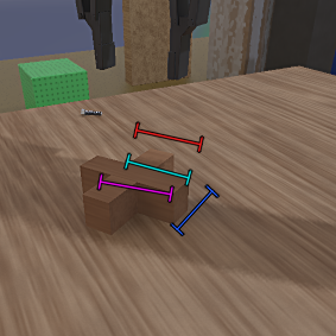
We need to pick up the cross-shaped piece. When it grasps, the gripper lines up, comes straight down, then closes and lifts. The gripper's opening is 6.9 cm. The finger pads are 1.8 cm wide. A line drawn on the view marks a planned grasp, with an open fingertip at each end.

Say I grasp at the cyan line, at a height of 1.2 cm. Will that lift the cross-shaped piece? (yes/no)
yes
